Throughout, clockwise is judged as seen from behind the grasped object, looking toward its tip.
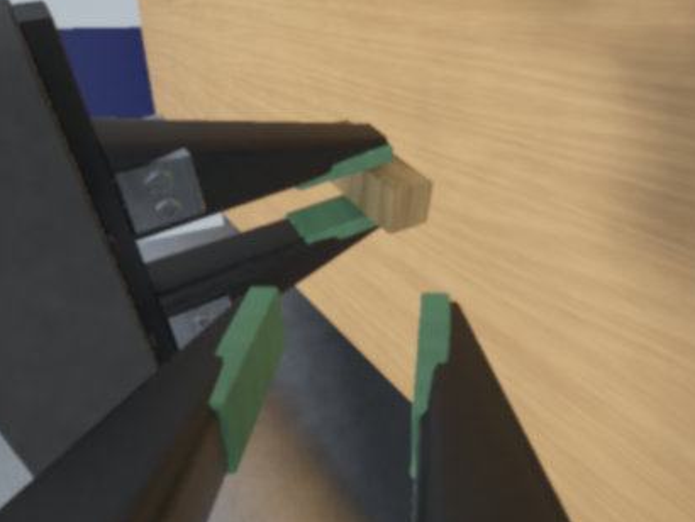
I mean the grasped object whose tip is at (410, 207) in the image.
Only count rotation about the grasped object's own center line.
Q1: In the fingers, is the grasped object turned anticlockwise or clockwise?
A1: Anticlockwise
